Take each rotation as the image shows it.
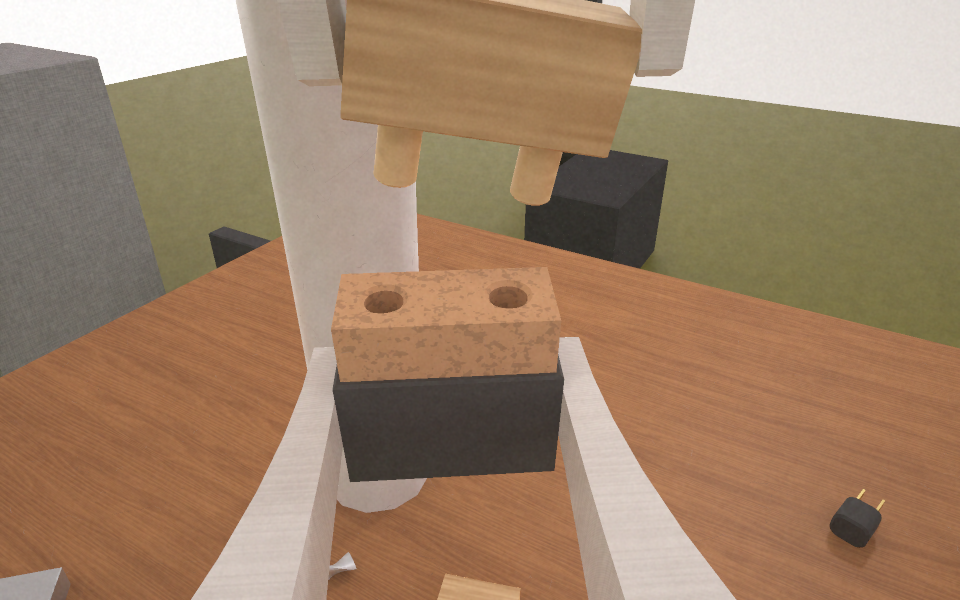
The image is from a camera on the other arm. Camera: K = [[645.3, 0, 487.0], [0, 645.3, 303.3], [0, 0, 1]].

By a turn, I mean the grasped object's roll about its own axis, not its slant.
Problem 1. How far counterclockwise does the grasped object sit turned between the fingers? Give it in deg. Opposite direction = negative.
5.8
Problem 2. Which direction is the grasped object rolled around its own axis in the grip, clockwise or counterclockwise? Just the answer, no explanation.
Counterclockwise
